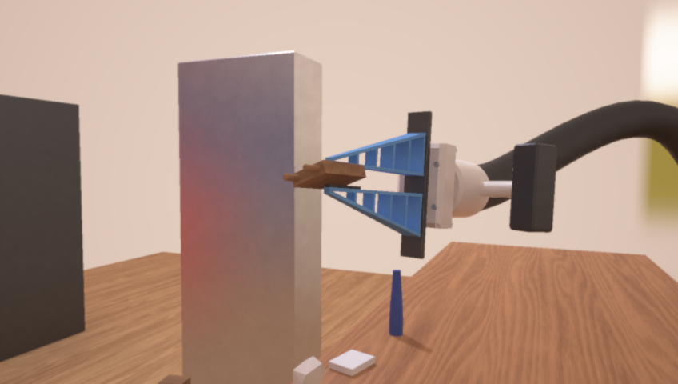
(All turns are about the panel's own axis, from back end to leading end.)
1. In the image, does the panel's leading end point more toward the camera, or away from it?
toward

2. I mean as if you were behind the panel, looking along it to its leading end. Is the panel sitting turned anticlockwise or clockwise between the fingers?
clockwise

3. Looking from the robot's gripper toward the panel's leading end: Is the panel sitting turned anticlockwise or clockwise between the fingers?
clockwise

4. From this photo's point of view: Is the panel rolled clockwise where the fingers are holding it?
no

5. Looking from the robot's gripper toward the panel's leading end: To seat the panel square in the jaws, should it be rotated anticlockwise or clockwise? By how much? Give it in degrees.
anticlockwise, 20.4°
